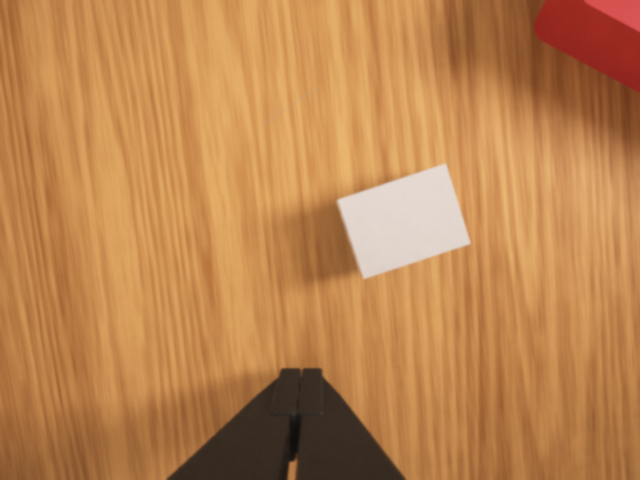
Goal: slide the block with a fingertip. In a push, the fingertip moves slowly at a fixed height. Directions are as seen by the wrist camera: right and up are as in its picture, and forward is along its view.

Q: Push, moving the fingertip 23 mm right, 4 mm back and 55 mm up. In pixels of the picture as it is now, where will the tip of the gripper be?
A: [375, 215]

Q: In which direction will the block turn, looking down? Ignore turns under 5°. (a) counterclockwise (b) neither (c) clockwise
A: c
